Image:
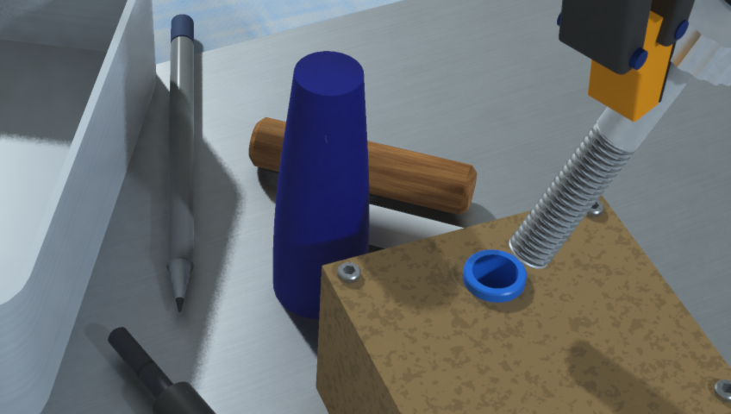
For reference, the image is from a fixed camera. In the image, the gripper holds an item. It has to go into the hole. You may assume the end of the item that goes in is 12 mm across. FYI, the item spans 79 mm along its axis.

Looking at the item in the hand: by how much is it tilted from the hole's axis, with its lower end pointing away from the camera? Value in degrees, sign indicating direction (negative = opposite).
-11

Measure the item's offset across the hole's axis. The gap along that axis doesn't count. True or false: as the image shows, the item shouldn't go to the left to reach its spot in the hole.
False

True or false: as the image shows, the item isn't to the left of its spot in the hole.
True

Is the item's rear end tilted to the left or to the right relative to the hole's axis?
Right

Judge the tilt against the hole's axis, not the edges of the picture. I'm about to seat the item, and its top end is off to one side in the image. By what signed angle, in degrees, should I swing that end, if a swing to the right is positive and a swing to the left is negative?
-22°

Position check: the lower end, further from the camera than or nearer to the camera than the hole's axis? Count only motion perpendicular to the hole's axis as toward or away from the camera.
Nearer

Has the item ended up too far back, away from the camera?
No
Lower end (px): (527, 253)
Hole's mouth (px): (495, 271)
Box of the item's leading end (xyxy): [508, 237, 546, 270]
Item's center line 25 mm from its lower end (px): (580, 183)
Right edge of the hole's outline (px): (518, 275)
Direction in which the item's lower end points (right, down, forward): [-0.46, 0.70, 0.54]

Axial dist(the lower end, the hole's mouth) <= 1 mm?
No
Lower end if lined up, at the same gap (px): (501, 237)
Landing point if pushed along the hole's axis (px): (521, 287)
